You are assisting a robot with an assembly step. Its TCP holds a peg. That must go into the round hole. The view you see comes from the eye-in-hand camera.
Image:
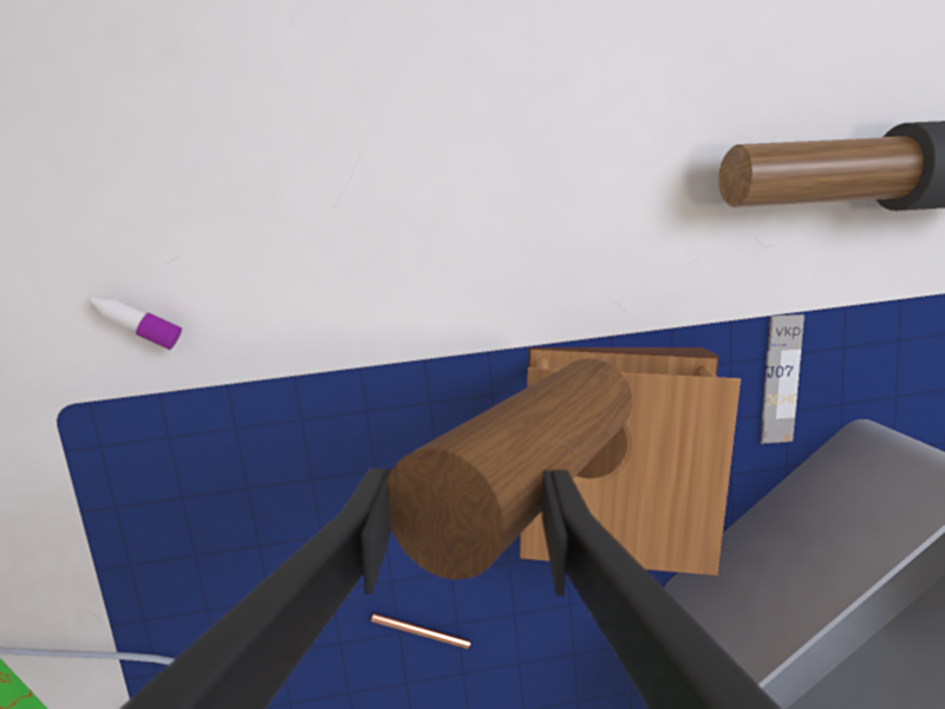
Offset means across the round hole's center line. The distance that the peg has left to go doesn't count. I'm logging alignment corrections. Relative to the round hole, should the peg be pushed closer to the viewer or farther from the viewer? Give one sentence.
It should be pushed farther from the viewer.

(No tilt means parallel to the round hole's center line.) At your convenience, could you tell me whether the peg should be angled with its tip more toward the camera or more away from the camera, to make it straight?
Toward

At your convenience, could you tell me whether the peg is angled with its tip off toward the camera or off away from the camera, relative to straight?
Away

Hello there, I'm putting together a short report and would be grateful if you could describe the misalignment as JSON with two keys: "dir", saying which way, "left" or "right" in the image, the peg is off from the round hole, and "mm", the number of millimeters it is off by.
{"dir": "right", "mm": 4.2}

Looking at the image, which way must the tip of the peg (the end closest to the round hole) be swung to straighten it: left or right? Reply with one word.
left
